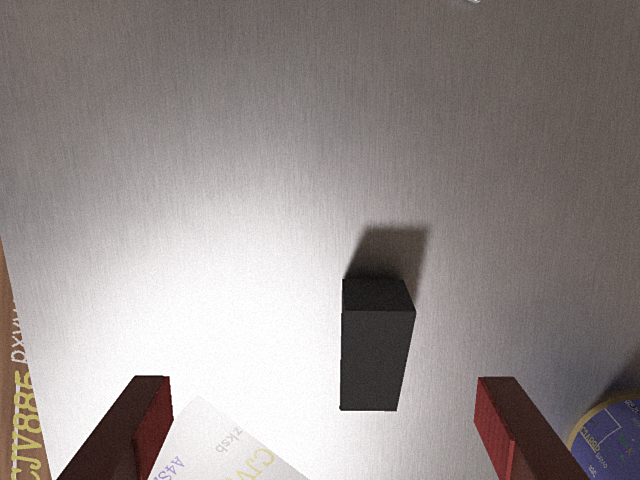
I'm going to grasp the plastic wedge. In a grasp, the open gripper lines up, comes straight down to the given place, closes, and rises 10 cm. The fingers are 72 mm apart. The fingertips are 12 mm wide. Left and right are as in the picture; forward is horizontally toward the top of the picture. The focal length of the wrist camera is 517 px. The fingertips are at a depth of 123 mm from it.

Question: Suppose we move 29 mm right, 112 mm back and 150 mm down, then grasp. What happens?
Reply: The fingers miss it, and close on air.

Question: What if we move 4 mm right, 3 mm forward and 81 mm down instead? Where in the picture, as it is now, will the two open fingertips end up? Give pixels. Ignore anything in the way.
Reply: (241, 269) and (427, 270)

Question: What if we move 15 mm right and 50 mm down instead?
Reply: (259, 309) and (477, 309)

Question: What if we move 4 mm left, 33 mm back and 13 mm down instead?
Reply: (181, 471) and (437, 473)

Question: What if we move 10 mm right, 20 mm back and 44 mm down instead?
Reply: (245, 372) and (463, 373)

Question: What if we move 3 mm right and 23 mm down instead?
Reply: (206, 350) and (463, 351)
